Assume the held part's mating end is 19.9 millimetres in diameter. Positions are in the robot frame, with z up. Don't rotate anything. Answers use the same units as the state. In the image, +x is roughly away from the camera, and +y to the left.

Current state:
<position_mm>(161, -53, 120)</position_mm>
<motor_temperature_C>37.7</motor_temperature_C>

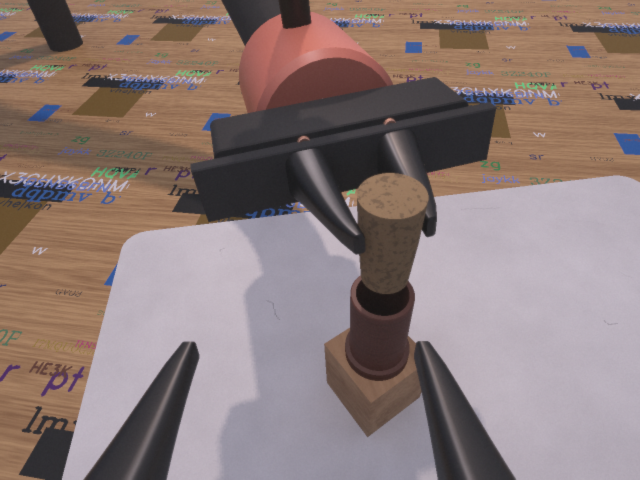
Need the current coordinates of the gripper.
(161, -53, 120)
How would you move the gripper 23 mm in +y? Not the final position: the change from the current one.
(0, 23, 0)
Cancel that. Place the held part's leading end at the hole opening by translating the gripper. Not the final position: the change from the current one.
(0, 0, -11)
